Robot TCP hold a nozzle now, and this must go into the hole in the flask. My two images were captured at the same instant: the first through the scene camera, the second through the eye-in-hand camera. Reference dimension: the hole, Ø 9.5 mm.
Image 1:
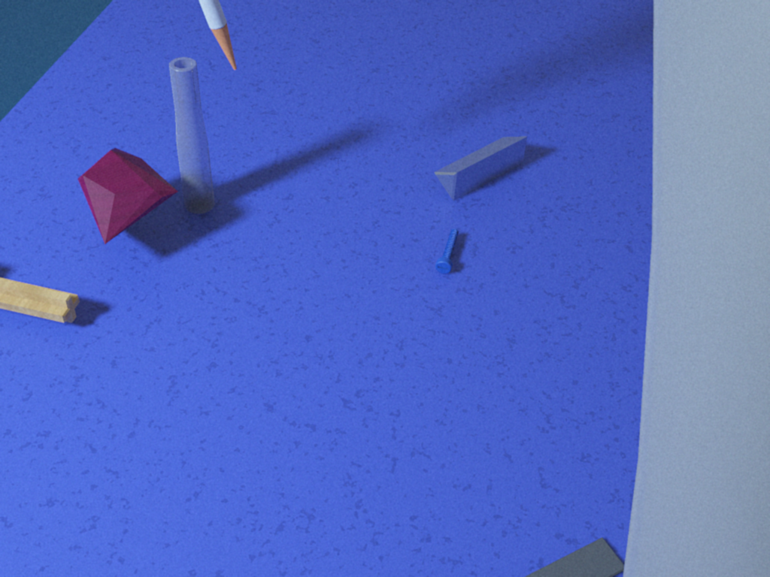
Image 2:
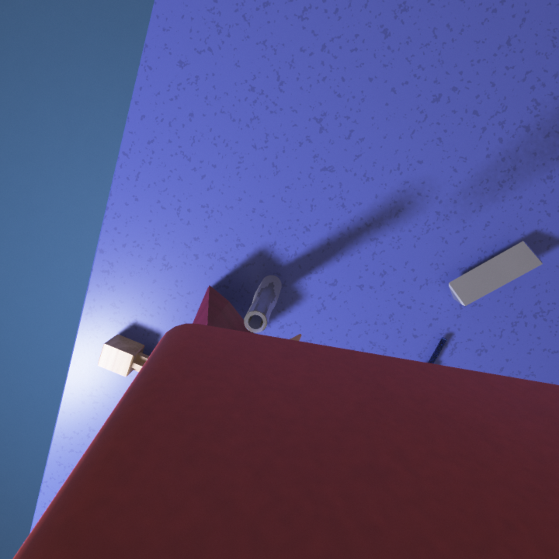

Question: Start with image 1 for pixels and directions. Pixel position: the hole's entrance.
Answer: (182, 63)

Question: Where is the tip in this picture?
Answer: (235, 69)

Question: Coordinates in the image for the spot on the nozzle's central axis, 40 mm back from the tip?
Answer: (209, 1)

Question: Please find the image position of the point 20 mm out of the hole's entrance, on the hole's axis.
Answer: (178, 30)

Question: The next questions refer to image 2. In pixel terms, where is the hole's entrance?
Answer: (255, 322)

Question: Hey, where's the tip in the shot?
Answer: (300, 335)

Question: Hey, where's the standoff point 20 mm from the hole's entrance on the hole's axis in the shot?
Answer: (250, 333)

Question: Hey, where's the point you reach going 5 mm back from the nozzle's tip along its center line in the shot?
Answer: (297, 337)

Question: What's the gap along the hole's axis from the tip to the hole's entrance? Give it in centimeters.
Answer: 0.04 cm

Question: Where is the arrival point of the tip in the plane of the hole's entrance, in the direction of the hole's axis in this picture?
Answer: (300, 334)

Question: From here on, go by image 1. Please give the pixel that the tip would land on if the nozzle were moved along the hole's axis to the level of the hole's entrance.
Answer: (235, 69)

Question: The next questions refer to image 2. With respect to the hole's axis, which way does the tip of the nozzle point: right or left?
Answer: Right

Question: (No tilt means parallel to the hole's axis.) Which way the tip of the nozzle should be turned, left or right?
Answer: It should be turned to the left.

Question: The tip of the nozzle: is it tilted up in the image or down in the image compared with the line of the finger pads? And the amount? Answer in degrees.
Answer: 0°

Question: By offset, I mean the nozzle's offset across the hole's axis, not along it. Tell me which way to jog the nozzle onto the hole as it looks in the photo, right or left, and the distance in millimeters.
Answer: Left, 29.2 millimeters

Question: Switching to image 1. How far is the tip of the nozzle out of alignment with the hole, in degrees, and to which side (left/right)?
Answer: 15 degrees, right
